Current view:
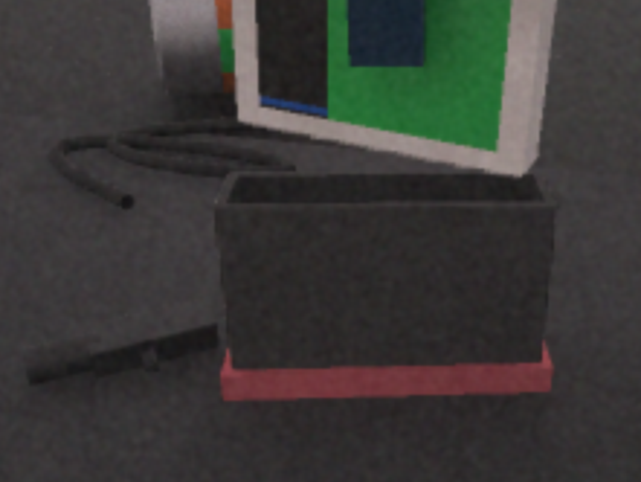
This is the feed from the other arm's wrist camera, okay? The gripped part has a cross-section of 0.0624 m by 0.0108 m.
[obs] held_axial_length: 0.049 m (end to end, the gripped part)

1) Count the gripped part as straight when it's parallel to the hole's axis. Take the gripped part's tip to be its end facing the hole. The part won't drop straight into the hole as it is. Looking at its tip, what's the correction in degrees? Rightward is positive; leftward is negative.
+2°
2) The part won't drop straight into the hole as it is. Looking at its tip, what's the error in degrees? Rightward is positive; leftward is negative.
-2°
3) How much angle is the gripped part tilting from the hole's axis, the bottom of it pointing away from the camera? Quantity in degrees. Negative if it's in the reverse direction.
-1
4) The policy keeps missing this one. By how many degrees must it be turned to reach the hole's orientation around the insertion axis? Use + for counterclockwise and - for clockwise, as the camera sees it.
25°
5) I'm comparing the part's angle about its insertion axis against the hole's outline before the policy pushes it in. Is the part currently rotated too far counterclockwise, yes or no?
No.
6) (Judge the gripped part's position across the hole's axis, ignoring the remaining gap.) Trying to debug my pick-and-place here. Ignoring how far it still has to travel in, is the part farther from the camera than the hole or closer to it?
Closer
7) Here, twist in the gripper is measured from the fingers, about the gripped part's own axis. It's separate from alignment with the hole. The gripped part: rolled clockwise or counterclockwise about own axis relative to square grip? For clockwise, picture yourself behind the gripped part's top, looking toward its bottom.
Clockwise
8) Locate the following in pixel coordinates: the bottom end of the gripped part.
(383, 143)
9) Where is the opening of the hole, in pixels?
(388, 188)
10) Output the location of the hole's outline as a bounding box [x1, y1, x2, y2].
[225, 174, 545, 203]
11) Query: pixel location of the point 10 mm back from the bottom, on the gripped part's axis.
(384, 96)
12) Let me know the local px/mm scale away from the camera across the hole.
1.9
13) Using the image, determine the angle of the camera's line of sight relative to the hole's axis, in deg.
66
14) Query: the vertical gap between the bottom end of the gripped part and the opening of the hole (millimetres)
11.2
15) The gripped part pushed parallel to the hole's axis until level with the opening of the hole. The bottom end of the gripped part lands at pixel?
(383, 193)
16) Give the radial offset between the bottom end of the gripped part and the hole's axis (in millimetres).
2.9
